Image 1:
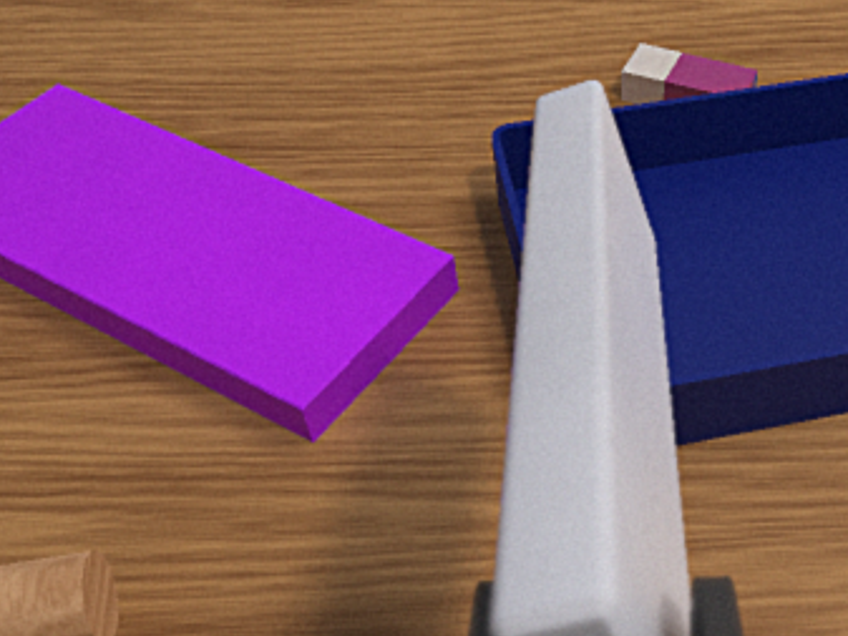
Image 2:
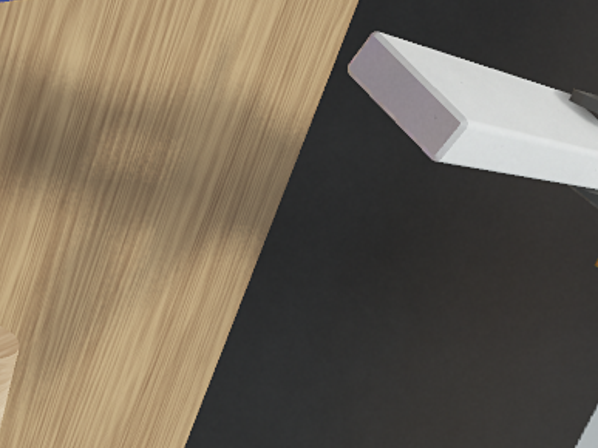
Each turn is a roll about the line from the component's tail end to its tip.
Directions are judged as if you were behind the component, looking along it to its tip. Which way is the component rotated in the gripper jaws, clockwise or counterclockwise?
counterclockwise
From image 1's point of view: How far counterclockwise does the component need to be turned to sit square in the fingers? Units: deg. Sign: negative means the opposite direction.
-17.5
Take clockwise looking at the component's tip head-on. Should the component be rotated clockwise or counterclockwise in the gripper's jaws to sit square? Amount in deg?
counterclockwise, 17.5 degrees
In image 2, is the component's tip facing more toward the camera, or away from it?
toward
